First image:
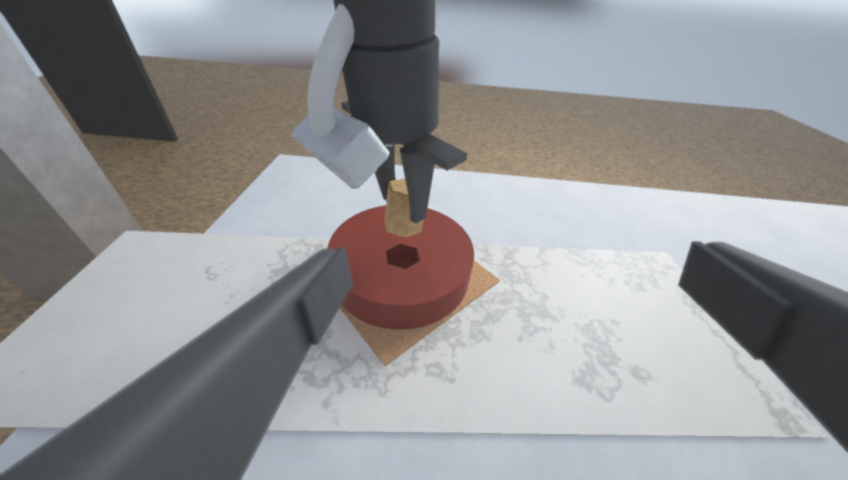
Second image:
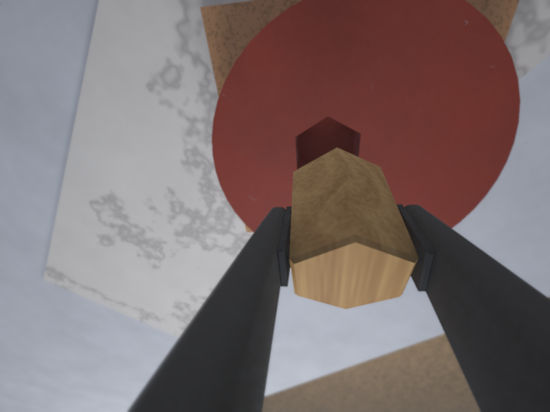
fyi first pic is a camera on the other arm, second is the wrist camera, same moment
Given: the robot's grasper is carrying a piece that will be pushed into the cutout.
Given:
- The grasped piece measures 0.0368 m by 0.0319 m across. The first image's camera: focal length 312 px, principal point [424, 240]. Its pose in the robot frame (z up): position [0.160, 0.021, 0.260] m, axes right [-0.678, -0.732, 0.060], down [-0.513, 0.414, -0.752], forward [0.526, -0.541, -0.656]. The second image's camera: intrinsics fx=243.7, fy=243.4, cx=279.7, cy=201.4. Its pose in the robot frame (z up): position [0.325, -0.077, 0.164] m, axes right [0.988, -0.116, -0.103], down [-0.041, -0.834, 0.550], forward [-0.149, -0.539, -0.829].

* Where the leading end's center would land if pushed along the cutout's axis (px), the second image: [329, 152]
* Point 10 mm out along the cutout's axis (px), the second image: [328, 160]

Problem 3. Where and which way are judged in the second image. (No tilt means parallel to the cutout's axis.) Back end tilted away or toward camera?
away
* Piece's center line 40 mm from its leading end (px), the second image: [348, 275]
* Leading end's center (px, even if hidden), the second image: [334, 186]
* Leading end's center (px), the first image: [402, 227]
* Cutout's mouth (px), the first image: [402, 255]
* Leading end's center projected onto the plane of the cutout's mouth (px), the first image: [402, 255]
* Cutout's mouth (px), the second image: [327, 152]
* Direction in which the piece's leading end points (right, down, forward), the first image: [-0.16, 0.82, 0.56]
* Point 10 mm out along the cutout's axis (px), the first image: [403, 248]
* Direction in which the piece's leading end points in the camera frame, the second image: [0.07, -0.67, 0.74]
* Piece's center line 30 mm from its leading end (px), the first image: [406, 198]

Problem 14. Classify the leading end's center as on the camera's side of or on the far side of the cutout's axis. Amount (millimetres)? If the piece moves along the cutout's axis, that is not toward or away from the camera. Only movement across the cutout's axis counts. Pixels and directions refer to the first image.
Far side, 0.6 mm
